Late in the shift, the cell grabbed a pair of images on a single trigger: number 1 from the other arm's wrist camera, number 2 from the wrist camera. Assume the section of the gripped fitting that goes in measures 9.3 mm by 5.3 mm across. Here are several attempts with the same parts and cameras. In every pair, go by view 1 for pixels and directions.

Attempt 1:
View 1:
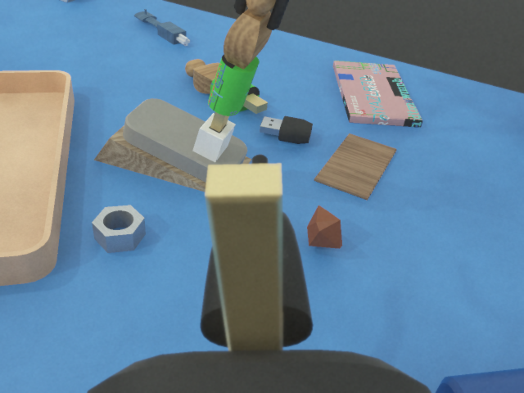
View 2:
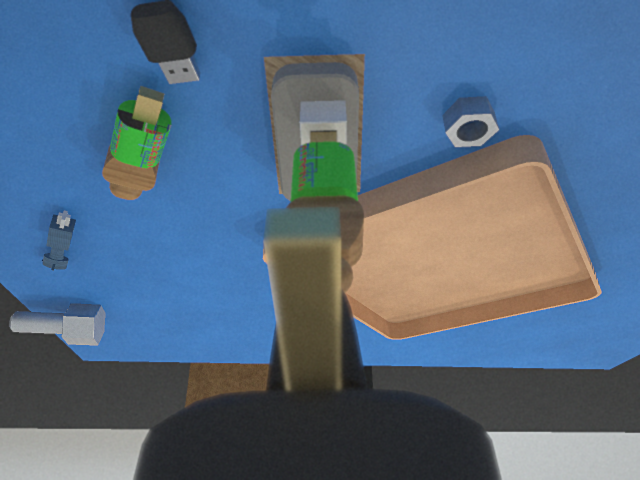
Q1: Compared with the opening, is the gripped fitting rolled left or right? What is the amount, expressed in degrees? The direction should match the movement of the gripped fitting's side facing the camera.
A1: 0°
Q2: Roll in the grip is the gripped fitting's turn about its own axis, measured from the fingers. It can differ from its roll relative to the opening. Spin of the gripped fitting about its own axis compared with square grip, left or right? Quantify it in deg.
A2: 0°
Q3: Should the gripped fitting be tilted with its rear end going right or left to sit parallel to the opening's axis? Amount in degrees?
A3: 0°
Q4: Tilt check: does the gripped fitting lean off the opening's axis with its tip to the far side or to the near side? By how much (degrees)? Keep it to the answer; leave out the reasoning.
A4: 0°
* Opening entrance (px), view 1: [218, 125]

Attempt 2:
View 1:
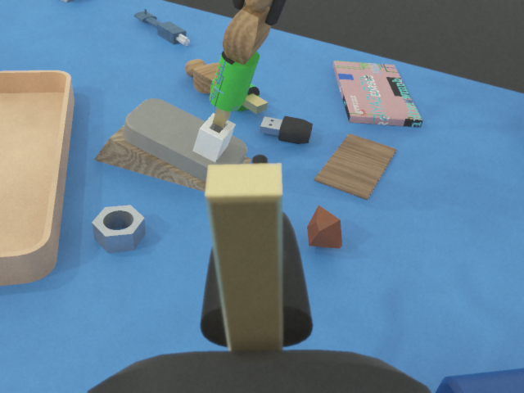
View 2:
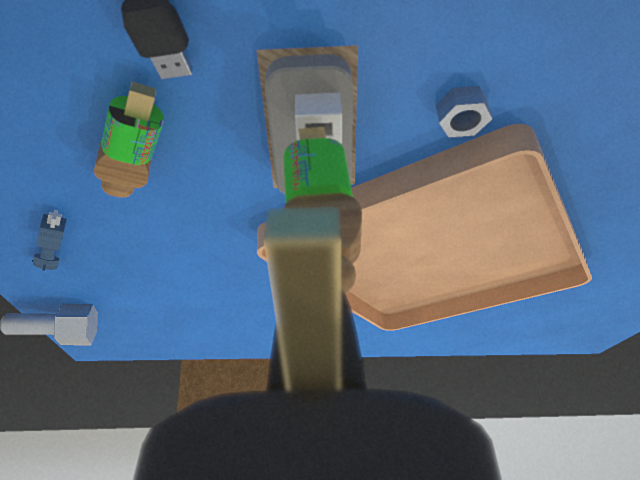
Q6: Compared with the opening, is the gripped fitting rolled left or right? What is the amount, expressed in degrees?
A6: 0°
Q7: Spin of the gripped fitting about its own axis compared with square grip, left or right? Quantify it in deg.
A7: 0°
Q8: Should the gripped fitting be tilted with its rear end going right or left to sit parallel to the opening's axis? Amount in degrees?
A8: 1° right
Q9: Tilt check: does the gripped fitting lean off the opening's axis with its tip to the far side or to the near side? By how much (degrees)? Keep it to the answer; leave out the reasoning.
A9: 2° to the far side
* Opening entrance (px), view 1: [218, 125]

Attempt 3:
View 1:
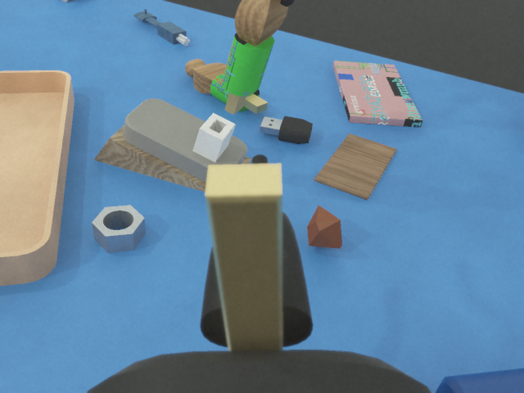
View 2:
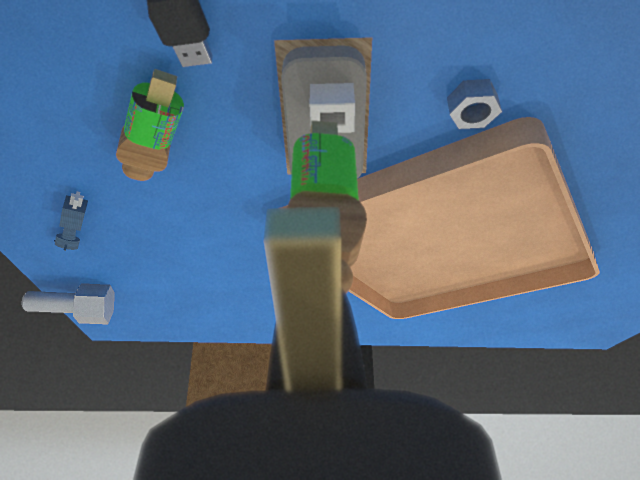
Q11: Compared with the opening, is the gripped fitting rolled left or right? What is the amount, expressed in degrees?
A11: 8° left
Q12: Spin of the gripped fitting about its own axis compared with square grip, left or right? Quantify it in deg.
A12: 8° left
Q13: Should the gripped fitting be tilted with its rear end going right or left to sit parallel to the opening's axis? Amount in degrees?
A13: 3° right
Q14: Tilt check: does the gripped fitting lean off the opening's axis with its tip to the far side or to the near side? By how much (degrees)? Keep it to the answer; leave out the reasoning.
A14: 1° to the near side
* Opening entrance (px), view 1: [218, 125]

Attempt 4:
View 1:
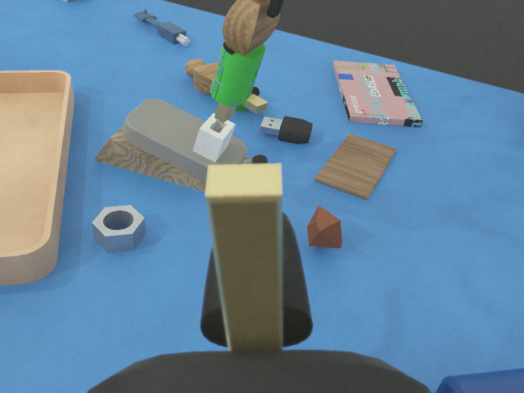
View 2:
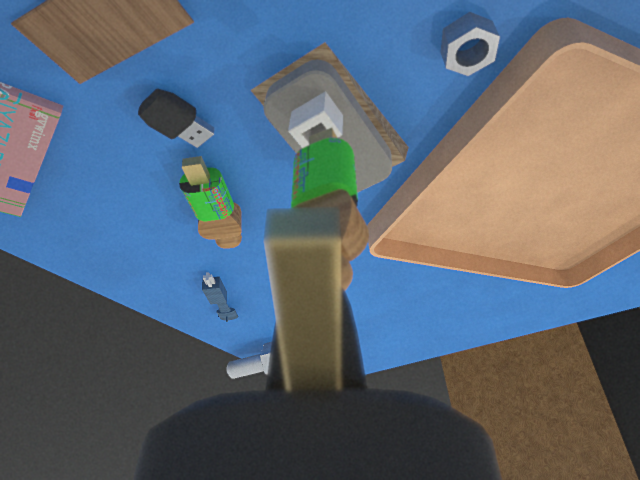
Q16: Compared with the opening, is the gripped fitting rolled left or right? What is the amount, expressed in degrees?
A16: 9° left
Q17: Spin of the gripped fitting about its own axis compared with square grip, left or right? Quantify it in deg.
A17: 24° right
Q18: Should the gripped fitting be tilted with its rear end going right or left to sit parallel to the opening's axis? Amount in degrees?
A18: 2° right
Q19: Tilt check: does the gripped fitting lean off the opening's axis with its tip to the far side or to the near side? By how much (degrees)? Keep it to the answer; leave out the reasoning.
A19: 2° to the far side
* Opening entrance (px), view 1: [218, 125]

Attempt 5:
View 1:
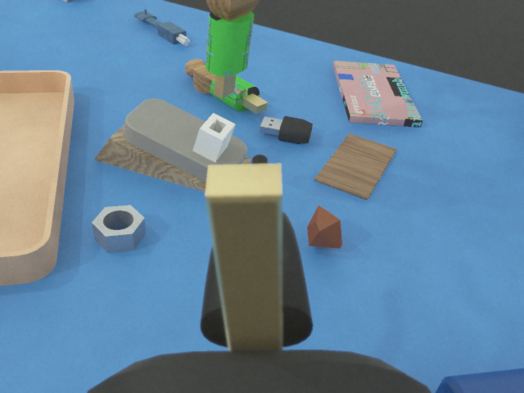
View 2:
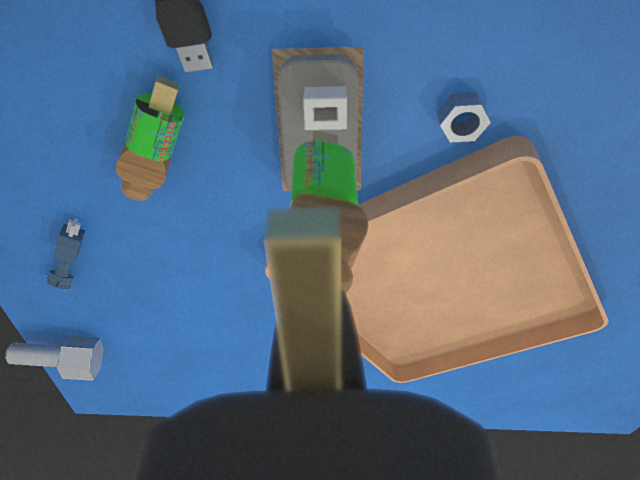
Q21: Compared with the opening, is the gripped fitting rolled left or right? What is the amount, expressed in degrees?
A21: 15° left
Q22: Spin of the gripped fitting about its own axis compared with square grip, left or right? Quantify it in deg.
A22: 15° left
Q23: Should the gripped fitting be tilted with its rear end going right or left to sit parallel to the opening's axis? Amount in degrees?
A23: 11° right
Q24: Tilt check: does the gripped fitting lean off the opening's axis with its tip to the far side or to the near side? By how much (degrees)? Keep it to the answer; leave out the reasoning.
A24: 2° to the near side
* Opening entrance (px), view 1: [218, 125]
